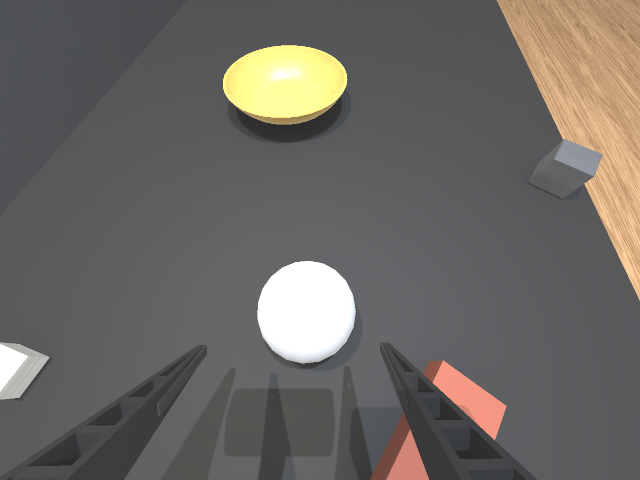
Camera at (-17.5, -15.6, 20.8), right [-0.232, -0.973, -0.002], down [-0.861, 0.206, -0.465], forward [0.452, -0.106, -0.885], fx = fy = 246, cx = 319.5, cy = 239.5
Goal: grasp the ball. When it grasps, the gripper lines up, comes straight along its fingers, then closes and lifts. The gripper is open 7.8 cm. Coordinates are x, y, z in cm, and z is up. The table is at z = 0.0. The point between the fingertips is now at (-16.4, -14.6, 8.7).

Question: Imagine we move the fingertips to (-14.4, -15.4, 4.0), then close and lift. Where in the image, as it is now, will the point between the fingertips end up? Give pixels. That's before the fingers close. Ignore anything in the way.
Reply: (306, 317)

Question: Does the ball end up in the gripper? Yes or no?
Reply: Yes

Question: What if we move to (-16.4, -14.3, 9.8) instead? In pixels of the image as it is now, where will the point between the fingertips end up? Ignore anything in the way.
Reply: (284, 348)

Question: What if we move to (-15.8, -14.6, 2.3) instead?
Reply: (300, 345)
